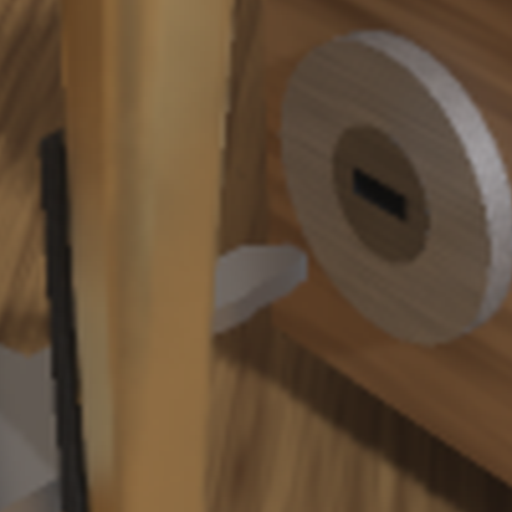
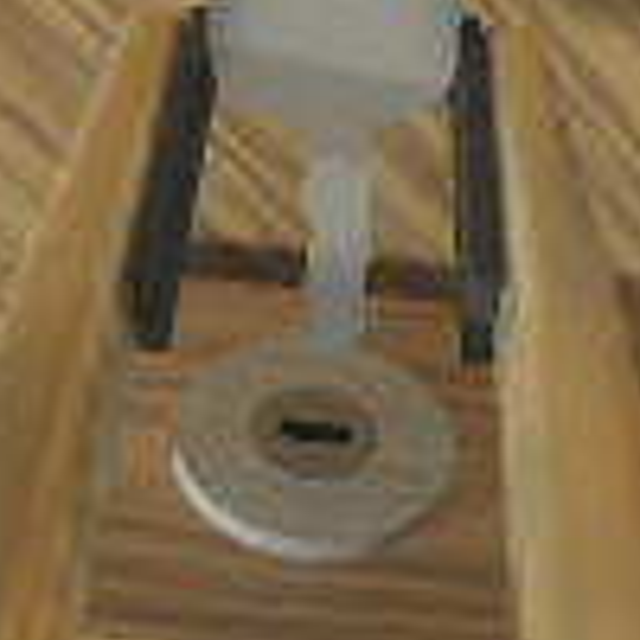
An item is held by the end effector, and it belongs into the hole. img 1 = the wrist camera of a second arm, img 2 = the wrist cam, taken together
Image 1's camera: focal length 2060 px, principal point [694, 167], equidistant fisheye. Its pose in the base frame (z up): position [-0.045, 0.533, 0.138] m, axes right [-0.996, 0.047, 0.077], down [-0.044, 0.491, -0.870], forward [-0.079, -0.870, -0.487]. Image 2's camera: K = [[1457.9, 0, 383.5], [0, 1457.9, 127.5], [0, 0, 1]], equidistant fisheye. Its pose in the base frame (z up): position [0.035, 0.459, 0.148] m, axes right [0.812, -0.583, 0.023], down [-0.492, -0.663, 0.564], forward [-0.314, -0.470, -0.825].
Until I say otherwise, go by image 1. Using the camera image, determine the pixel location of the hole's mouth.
[380, 194]

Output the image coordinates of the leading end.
[297, 261]

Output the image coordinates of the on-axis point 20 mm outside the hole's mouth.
[201, 273]

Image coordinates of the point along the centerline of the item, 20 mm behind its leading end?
[126, 352]

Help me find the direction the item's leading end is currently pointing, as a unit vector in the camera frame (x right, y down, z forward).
[0.58, -0.34, 0.74]

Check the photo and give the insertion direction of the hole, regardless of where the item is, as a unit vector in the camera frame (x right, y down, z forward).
[0.66, -0.32, 0.68]

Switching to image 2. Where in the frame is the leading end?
[325, 343]

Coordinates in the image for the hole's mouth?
[314, 432]

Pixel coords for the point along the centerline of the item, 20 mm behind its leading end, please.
[329, 184]

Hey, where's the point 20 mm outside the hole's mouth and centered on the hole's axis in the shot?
[340, 285]

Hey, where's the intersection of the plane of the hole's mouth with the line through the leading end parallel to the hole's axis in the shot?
[314, 411]

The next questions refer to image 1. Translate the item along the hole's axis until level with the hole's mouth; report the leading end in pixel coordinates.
[380, 224]

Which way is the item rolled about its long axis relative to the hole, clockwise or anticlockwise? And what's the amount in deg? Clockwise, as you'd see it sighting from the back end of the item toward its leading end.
Clockwise, 2°

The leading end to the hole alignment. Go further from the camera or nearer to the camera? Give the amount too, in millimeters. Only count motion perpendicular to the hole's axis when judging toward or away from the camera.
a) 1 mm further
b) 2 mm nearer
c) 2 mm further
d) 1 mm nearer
b

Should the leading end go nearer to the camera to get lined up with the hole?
Yes

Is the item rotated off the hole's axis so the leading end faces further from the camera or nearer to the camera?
Further

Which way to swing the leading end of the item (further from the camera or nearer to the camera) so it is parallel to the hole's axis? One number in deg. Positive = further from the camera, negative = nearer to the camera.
-6

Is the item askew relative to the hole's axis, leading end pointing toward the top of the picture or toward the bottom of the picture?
Up

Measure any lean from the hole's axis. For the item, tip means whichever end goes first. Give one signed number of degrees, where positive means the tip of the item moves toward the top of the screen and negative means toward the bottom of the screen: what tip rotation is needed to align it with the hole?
-3

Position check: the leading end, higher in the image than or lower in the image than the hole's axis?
Lower

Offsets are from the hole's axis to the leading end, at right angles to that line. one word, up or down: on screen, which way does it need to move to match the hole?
up

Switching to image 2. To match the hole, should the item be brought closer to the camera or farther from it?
Closer

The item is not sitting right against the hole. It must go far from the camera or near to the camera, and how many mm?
Near to the camera, by 3 mm.
